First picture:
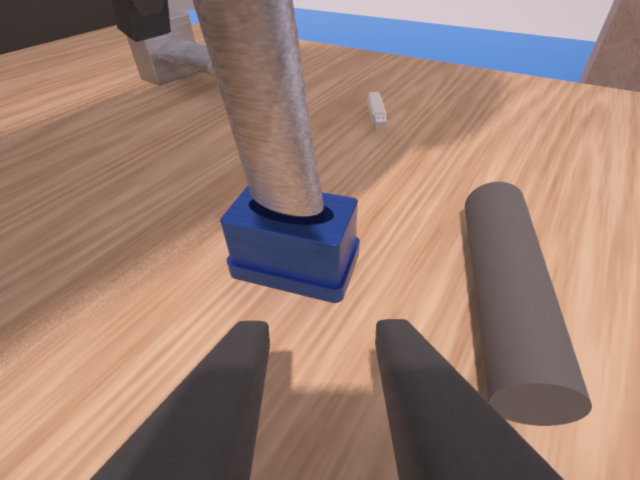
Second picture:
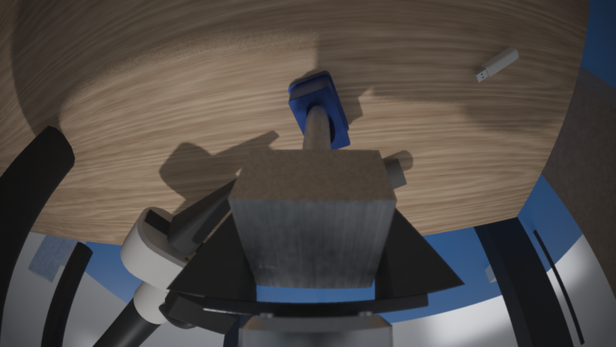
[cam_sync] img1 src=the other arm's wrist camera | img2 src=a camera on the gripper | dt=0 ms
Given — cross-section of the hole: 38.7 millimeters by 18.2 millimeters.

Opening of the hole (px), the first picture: (290, 209)
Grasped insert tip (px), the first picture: (285, 200)
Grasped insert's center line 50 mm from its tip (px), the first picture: (256, 72)
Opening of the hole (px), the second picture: (321, 124)
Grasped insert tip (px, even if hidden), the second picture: (317, 129)
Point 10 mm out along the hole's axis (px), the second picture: (321, 131)
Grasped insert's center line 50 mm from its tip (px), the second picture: (316, 168)
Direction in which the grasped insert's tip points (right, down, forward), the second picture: [0.05, -0.57, 0.82]
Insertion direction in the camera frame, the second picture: [0.01, -0.65, 0.76]
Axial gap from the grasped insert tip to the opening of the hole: 7 mm
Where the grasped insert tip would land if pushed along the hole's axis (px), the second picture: (317, 125)
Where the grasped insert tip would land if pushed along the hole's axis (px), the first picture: (287, 213)
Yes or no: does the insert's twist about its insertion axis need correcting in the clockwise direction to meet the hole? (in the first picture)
No
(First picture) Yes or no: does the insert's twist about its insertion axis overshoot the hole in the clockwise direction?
Yes
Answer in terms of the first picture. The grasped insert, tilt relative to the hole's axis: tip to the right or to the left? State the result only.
Right
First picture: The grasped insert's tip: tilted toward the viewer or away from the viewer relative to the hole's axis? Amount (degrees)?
Toward, 3 degrees
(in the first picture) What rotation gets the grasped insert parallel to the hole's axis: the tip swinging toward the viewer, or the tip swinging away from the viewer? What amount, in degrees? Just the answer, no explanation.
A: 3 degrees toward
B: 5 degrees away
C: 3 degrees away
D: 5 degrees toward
C
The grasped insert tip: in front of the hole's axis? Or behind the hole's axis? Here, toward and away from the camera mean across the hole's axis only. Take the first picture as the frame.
In front
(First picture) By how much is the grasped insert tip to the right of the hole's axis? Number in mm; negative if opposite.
-2
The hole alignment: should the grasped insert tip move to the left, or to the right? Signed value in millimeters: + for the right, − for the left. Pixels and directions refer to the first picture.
2
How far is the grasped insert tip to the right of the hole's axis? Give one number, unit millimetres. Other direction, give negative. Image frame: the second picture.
-3
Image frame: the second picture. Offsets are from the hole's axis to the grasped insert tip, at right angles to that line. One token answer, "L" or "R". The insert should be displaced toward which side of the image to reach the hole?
R
